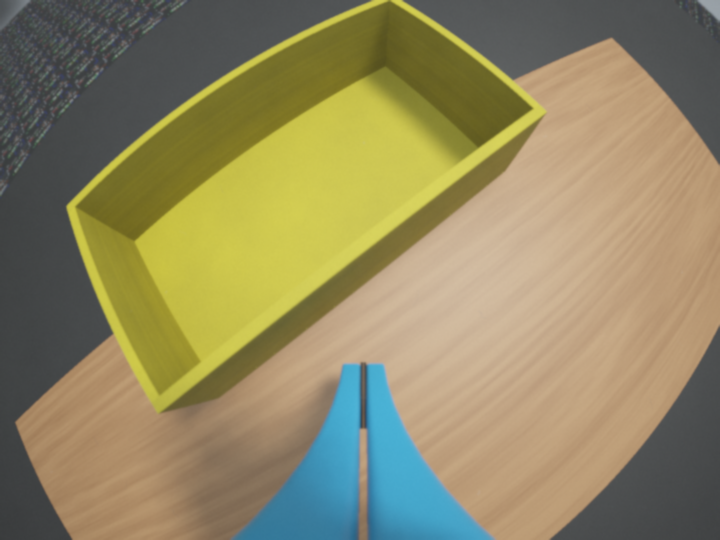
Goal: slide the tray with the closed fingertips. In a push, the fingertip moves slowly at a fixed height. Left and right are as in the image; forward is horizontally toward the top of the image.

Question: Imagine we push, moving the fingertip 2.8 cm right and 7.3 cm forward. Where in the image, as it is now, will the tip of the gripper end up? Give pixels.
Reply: [433, 182]

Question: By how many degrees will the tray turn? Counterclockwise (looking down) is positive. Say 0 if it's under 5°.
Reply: 12

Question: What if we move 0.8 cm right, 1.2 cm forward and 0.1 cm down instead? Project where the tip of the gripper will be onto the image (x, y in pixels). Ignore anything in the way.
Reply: [385, 342]

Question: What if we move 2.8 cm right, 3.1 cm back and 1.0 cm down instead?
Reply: [437, 451]

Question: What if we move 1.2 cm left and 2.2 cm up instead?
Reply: [320, 381]

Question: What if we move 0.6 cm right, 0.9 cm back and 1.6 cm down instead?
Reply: [379, 397]

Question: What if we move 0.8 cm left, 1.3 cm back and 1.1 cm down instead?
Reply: [341, 408]
